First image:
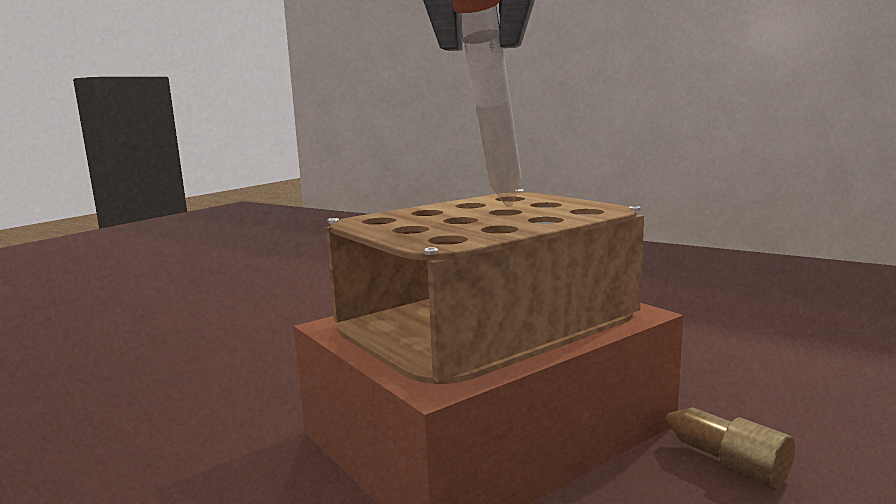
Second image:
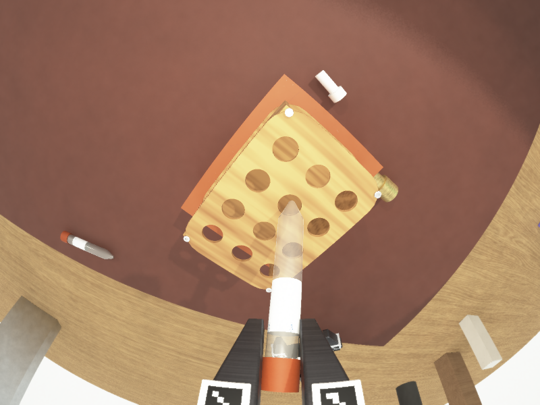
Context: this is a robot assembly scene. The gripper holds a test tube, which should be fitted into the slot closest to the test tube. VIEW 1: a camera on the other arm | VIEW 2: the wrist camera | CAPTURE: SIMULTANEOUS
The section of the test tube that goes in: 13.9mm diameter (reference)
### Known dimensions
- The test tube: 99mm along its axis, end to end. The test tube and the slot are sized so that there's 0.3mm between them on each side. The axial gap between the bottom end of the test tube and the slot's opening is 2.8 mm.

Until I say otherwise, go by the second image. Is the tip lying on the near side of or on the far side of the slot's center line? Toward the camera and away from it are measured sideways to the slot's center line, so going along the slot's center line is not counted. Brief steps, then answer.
The second image: tip at (291, 202), slot at (289, 205)
The first image: tip at (509, 204), slot at (505, 212)
Let g be the gap along the axis, d the offset away from the second image's camera, and s the offset to the right in the second image
s ≈ 1.4 mm
In the second image it looks -1.6 mm out along the axis: 0.47 g + 0.88 d - 0.01 s = -1.6
In the first image it looks 3.3 mm out along the axis: 0.98 g - 0.19 d - 0.01 s = 3.3
Solving: g = 2.7 mm, d = -3.3 mm
Answer: Near side
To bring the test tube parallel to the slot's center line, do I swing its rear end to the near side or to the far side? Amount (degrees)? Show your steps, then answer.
If it were straight, the test tube would be seen about 27° from end-on
It's seen about 51° from end-on
Its rear end leans 51 - 27 = 24° to the far side, so its tip points to the near side
Answer: 24 degrees to the near side
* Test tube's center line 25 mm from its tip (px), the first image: (500, 153)
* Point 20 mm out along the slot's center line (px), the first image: (504, 165)
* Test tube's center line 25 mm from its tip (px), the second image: (289, 239)
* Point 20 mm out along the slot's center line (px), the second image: (290, 223)
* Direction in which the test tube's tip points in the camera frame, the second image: [0.08, -0.78, 0.63]
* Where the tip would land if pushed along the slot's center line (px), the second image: (291, 200)
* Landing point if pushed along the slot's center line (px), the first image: (509, 210)
